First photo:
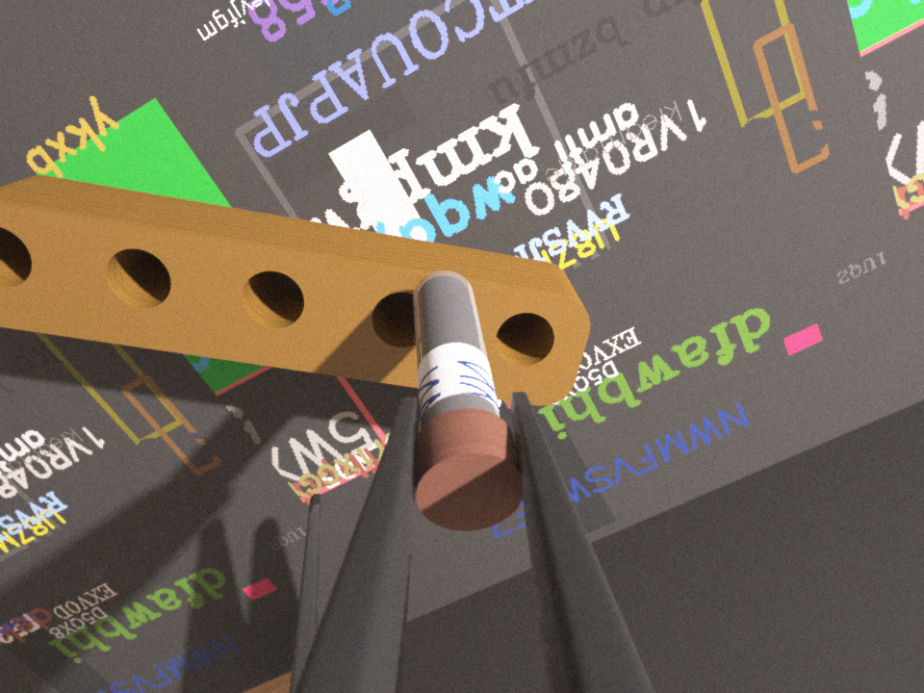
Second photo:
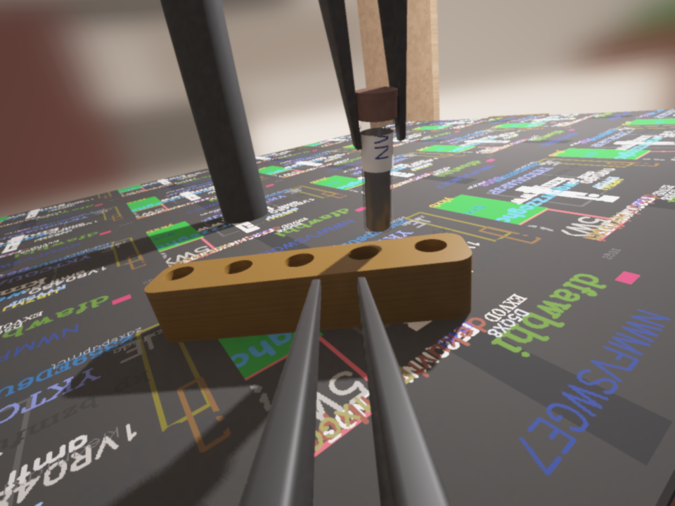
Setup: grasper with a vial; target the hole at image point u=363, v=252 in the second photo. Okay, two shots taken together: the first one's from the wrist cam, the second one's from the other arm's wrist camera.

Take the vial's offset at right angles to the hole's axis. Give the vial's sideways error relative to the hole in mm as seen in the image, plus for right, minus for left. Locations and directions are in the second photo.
+11 mm

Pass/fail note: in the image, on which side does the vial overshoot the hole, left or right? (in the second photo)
Right

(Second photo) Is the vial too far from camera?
Yes

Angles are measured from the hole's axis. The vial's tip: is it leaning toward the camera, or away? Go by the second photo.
away

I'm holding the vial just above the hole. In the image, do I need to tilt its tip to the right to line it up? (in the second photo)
Yes

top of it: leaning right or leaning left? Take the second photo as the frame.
right

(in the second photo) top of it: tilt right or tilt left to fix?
left
